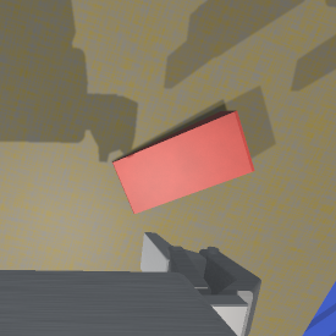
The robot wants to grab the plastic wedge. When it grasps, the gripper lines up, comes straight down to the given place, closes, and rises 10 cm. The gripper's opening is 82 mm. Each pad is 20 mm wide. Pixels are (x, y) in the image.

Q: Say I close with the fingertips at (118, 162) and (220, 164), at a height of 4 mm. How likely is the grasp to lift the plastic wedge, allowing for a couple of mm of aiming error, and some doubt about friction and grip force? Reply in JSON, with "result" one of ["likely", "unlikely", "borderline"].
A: {"result": "unlikely"}
